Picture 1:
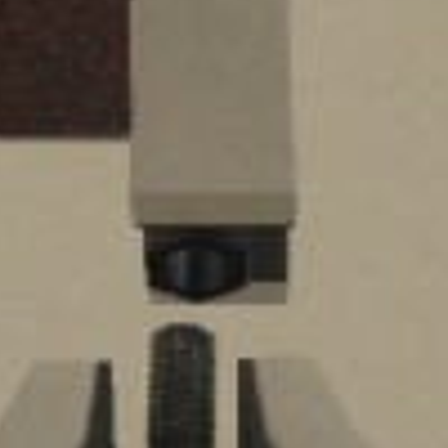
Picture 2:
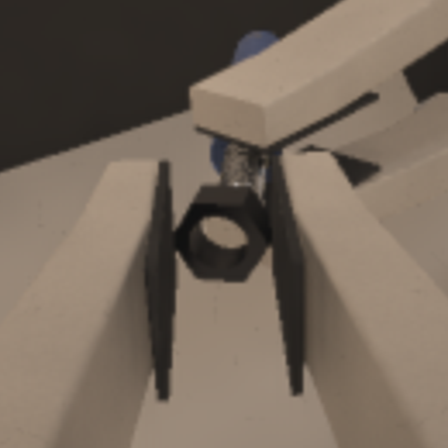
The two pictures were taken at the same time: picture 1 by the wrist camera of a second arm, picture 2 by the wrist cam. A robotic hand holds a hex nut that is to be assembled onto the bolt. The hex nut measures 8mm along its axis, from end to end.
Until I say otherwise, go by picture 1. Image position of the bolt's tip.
(183, 335)

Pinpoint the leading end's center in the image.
(196, 270)

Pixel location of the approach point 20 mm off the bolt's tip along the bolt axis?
(186, 221)

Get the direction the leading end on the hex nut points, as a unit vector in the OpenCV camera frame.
[-0.03, 0.73, -0.68]

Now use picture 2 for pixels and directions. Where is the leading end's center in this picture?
(228, 222)

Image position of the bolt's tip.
(239, 203)

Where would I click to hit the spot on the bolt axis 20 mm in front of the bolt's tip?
(232, 250)

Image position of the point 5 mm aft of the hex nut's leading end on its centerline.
(222, 234)

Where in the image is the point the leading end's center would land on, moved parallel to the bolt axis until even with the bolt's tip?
(232, 196)

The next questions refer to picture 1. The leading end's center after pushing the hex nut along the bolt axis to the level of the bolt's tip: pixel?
(194, 339)

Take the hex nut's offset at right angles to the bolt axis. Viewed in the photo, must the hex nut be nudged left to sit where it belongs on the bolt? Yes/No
Yes

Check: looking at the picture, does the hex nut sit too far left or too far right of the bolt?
Too far right

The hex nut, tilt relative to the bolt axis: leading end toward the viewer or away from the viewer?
Toward

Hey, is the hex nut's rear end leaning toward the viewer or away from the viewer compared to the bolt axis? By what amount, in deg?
8° away

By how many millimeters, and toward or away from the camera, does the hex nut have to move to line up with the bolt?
1.2 mm toward the camera.

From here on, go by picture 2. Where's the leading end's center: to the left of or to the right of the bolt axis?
Left
